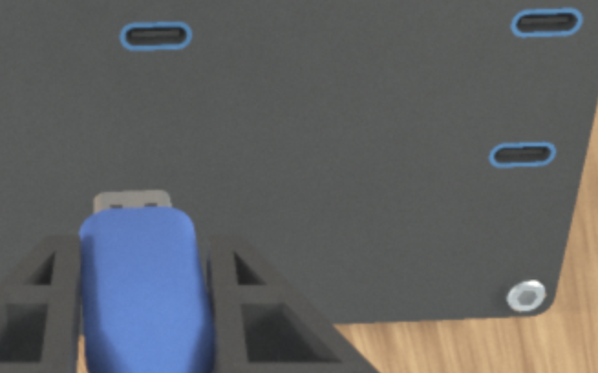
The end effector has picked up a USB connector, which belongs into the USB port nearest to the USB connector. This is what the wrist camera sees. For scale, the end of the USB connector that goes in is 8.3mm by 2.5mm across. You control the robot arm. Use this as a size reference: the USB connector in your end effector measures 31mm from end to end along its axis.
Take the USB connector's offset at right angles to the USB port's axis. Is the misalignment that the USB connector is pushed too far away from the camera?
Yes

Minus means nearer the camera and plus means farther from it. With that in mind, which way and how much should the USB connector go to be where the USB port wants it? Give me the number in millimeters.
-2.4 mm

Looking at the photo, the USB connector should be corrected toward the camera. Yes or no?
Yes

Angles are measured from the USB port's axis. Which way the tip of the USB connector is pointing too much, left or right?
It points too much to the left.

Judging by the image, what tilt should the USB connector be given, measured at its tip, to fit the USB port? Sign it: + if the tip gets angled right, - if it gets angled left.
2°

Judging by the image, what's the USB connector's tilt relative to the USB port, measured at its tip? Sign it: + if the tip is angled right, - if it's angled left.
-2°

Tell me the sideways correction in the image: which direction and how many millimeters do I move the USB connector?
Right, 4.6 mm

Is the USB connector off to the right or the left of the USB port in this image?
The left
